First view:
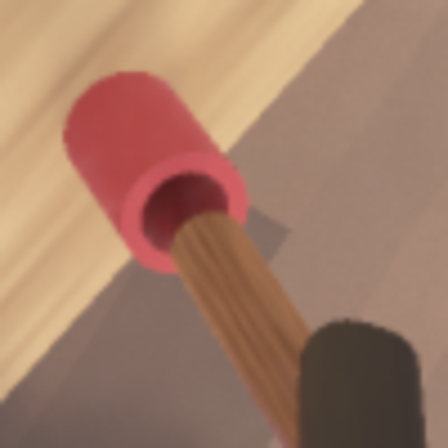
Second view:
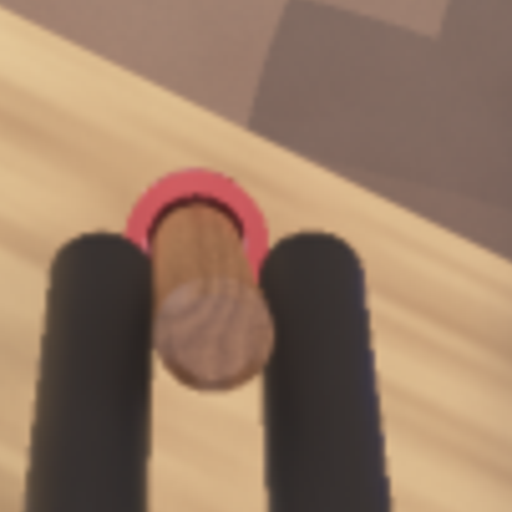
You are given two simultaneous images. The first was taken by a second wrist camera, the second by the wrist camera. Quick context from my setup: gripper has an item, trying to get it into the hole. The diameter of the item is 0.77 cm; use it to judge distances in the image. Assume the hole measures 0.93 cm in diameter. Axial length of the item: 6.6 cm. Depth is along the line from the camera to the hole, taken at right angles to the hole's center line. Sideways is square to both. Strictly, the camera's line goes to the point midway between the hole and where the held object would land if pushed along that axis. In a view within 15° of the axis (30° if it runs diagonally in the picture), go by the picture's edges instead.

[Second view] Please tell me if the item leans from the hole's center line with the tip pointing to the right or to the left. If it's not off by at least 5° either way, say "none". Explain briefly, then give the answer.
Tip at (196, 247)
50 mm back along its center line: (208, 309)
If it were straight, that would be at (200, 282)
The difference has a component of 8.0 px to the right
At about 14.27 px/mm, that's 8.0 / 14.27 = 0.6 mm
Its tail end leans asin(0.6 / 50) = 1° that way, so its tip points to the left
Answer: none
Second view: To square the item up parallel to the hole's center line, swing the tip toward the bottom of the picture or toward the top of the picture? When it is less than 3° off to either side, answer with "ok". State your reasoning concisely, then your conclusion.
Tip at (196, 247)
50 mm back along its center line: (208, 309)
If it were straight, that would be at (200, 282)
The difference has a component of 26.6 px toward the bottom of the picture
At about 14.24 px/mm, that's 26.6 / 14.24 = 1.9 mm
Its tail end leans asin(1.9 / 50) = 2° that way, so its tip points toward the top of the picture
Answer: ok
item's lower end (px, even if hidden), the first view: (204, 241)
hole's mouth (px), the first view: (185, 213)
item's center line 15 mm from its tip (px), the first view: (254, 320)
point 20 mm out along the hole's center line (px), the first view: (257, 315)
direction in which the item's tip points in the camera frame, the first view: [-0.34, -0.55, 0.76]
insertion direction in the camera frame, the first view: [-0.38, -0.55, 0.75]
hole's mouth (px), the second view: (196, 244)
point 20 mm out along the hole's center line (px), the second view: (197, 256)
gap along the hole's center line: 5.8 mm
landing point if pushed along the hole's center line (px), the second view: (196, 244)
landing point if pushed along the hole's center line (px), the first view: (185, 213)
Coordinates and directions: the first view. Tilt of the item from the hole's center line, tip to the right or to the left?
right
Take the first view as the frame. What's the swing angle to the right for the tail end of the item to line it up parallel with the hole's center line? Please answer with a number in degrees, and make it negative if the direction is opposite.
2
